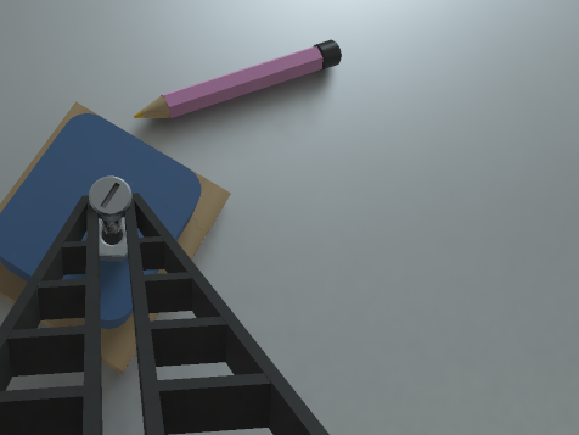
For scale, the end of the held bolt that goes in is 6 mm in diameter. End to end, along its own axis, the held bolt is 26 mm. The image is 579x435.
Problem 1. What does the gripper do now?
It's lined up and straight, so slide it straight in.
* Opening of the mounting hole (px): (112, 233)
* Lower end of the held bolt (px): (111, 225)
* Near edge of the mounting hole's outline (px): (111, 244)
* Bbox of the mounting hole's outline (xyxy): [101, 223, 122, 244]
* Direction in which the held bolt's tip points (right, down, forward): [-0.02, 0.37, 0.93]
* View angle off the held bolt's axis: 18 degrees
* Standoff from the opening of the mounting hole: 8.4 mm
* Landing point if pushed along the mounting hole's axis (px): (111, 233)
